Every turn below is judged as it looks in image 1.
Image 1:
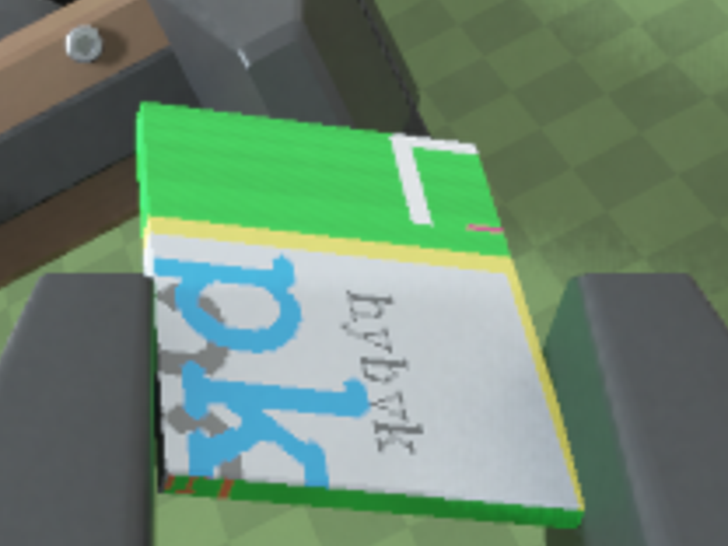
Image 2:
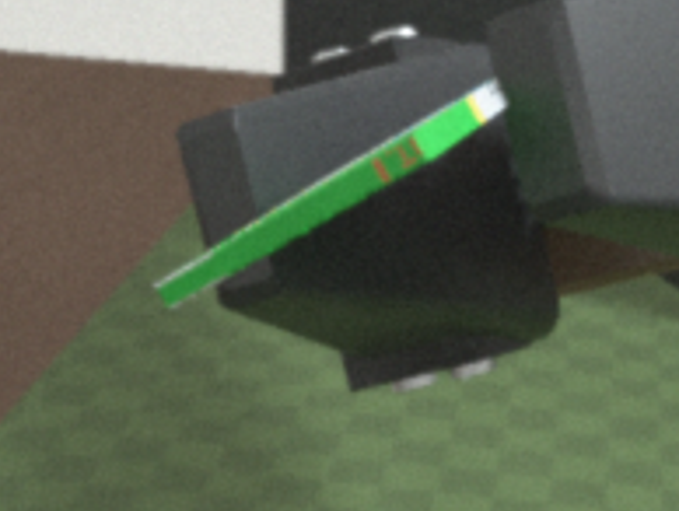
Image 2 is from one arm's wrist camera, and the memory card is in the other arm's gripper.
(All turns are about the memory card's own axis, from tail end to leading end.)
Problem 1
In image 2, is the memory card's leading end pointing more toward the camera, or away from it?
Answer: toward

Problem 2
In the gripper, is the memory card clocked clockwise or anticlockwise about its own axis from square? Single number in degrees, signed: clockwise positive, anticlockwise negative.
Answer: 12

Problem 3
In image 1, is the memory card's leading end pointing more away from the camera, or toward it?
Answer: away

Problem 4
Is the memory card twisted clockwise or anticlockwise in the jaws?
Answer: clockwise
